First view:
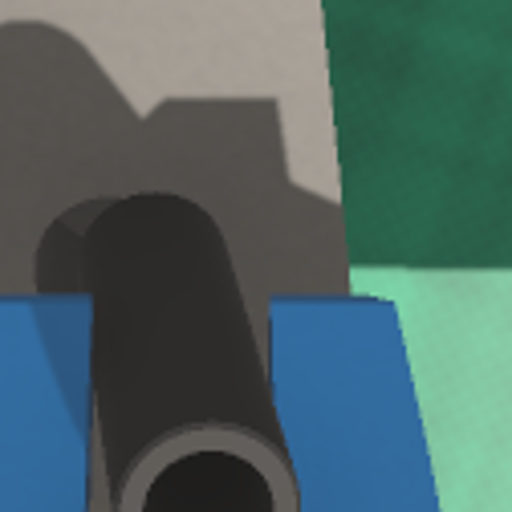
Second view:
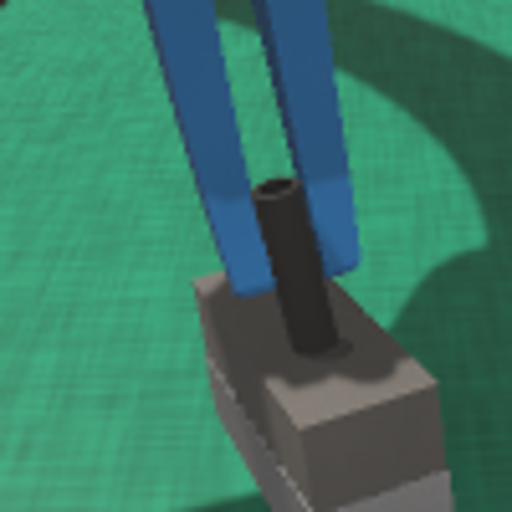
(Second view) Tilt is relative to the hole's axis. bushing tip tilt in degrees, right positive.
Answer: 5

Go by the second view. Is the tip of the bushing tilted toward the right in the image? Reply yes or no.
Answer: yes

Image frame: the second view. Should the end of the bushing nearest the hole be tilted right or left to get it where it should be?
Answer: left

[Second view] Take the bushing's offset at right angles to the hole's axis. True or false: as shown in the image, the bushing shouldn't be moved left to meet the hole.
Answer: True

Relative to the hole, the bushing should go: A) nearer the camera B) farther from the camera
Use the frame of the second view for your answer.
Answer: B
